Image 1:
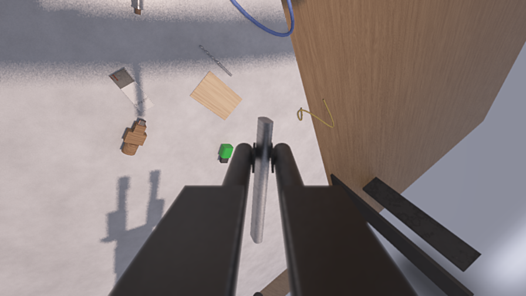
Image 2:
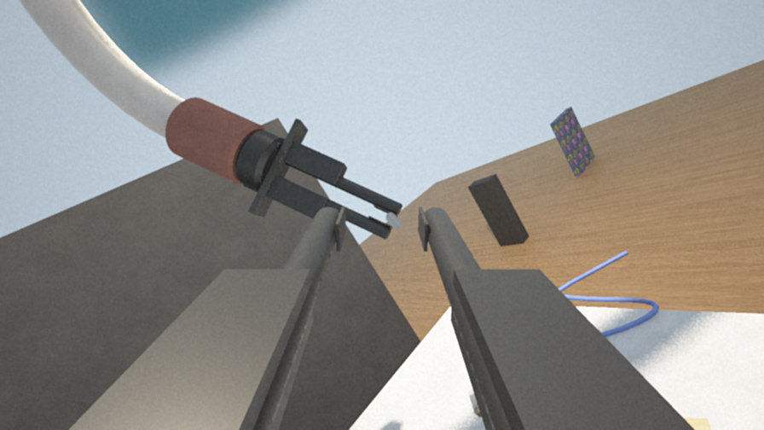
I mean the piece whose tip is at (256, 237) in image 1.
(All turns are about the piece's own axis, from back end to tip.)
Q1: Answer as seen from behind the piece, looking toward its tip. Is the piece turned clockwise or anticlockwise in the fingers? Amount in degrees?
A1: 23° anticlockwise
